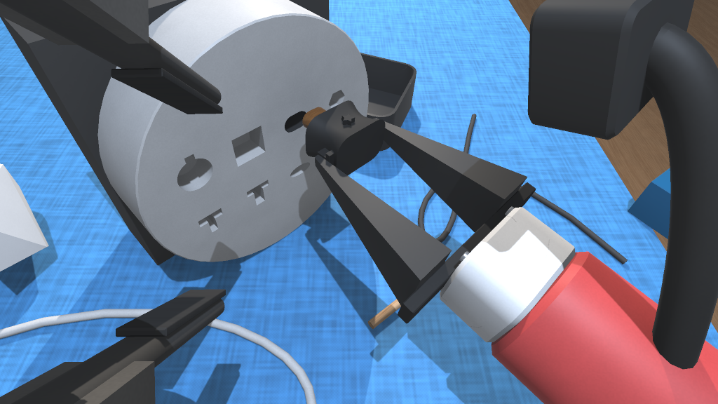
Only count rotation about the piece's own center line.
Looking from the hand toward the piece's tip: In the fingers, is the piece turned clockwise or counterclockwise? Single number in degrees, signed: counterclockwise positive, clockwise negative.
-6
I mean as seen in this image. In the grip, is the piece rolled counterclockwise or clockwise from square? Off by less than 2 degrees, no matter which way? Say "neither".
clockwise
